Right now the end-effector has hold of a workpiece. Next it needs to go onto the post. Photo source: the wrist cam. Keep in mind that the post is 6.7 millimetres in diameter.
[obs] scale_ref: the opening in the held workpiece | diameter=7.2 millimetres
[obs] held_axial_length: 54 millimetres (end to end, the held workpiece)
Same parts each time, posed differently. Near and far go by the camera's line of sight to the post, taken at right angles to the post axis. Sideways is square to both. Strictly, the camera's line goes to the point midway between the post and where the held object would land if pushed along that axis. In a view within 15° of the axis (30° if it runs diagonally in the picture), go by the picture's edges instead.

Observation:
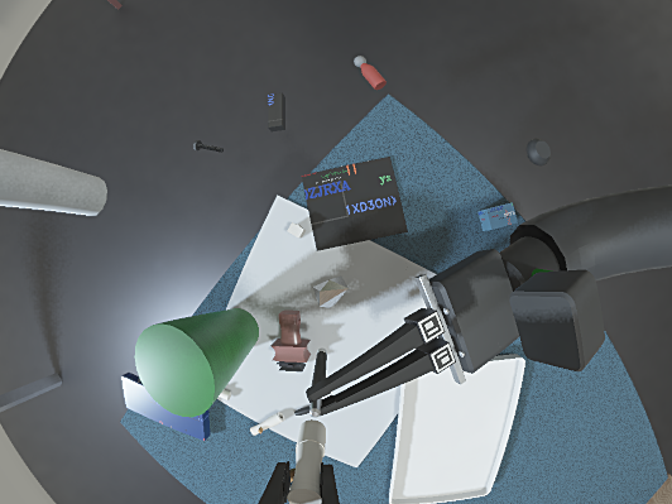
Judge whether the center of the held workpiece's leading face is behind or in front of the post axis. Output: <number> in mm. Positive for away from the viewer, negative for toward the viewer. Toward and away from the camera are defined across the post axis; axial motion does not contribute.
0.0
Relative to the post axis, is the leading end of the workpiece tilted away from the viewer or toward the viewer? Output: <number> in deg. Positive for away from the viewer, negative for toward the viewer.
0

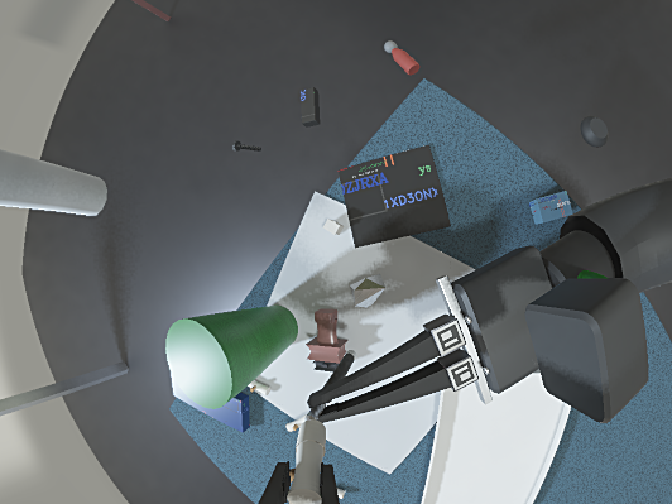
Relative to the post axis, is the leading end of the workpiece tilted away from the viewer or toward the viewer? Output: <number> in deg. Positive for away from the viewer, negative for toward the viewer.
+8

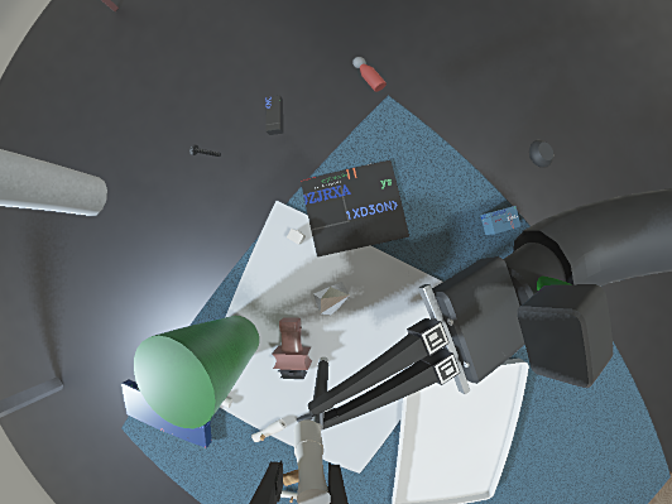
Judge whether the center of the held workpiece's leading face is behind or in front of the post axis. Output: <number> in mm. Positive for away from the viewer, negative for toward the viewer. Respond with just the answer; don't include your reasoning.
-6.3
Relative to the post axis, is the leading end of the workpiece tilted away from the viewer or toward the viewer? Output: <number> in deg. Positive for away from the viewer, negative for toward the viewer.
+1

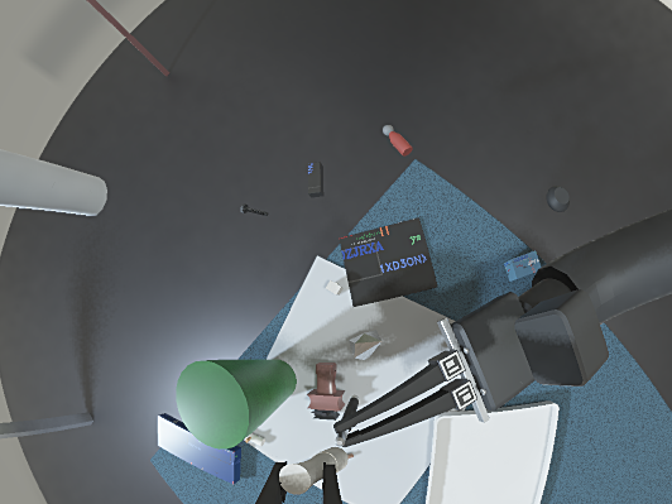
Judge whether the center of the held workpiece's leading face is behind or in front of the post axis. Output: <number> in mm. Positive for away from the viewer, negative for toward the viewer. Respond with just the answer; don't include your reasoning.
-1.7
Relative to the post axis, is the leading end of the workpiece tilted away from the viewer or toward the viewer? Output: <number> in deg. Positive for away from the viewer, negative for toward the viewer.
+12

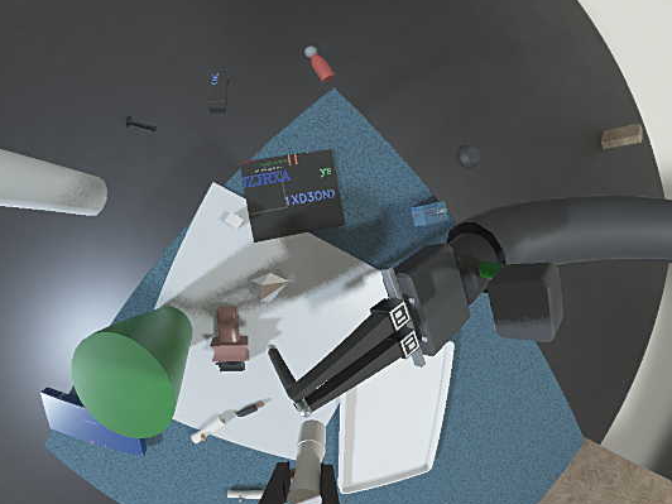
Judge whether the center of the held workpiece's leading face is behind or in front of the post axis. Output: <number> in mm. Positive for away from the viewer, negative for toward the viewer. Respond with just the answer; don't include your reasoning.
+3.0
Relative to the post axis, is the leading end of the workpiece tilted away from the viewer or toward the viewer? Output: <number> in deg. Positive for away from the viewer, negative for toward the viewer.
+10

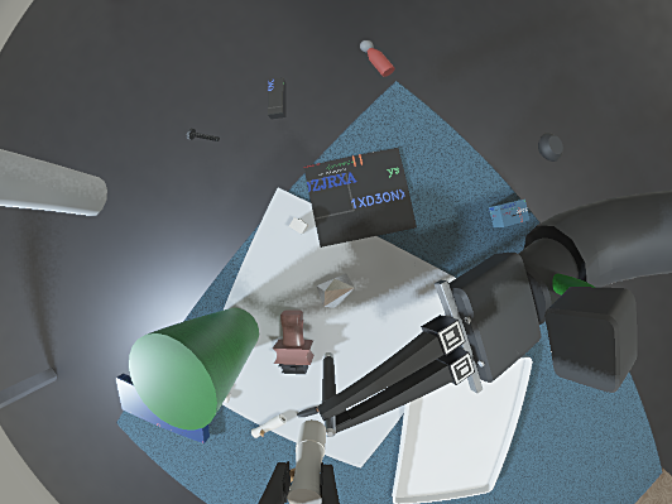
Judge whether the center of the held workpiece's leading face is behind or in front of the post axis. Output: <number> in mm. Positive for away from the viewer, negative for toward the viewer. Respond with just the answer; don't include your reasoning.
-4.2
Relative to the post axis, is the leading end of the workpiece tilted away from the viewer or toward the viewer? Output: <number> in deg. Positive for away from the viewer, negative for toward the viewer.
+3

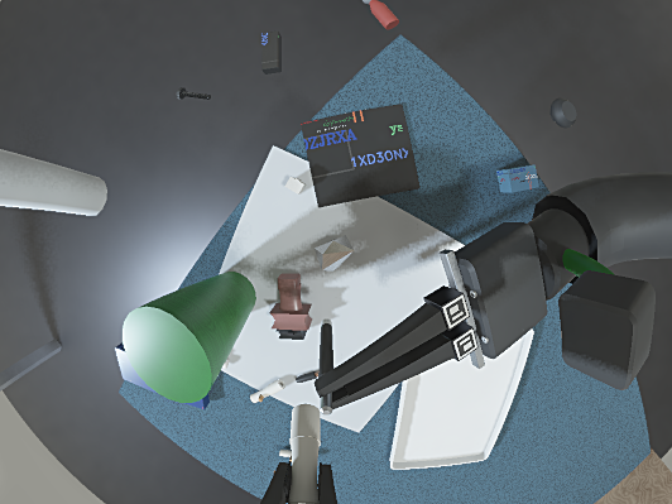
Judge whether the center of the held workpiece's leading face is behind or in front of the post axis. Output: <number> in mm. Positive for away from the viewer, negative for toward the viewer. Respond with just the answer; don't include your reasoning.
-3.7
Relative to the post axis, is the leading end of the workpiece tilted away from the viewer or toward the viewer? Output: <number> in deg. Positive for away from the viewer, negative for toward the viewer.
-12

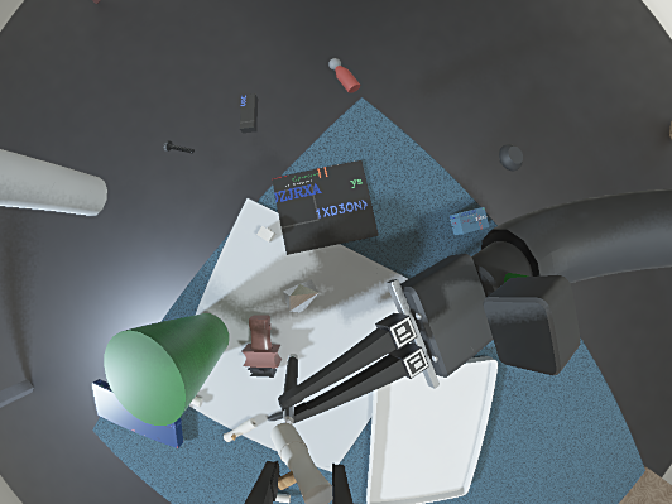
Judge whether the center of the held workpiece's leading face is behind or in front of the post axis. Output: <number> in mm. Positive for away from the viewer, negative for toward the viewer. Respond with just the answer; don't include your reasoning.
-1.3
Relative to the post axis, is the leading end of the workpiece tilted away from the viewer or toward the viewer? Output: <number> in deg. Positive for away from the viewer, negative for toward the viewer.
+4
